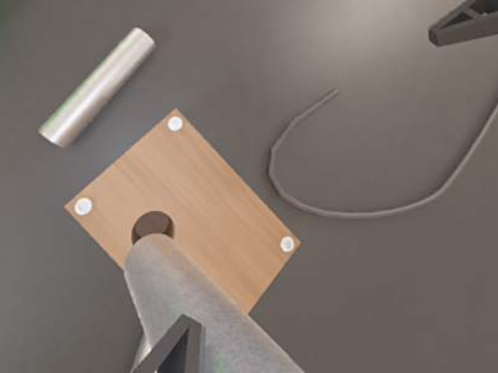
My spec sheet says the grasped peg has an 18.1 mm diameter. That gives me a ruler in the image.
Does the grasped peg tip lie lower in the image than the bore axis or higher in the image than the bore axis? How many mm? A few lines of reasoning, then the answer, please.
Tip at [152, 262], bore at [153, 233]
Gap along the axis ≈ 38.6 mm
Pushed straight in, it lands at [150, 238]
Its miss has a component of 5.4 px toward the bottom of the picture
Scale that way ≈ 2.44 px/mm
Offset = 5.4 / 2.44 = 2.2 mm
Answer: lower, 2.2 mm
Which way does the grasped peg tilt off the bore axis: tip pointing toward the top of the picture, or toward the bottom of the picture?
up
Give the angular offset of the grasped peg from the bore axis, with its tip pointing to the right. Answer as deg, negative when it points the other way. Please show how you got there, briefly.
Tip at [152, 262]
50 mm back along its center line: [207, 349]
If it were straight, that would be at [159, 337]
The difference has a component of 50.1 px to the right
At about 5.39 px/mm, that's 50.1 / 5.39 = 9.3 mm
Its back end leans asin(9.3 / 50) = 11° that way, so its tip points to the left
Answer: -11
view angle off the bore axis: 10°
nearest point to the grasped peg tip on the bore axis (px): [156, 255]
